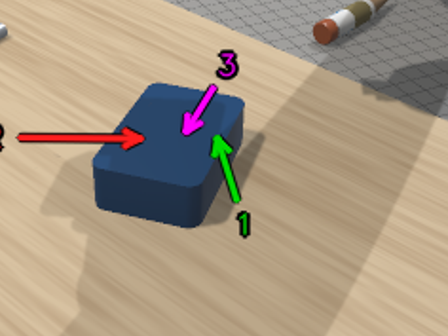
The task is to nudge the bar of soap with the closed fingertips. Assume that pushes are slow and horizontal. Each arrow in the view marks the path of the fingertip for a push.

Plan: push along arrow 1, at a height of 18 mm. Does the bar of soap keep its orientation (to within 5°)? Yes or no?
No
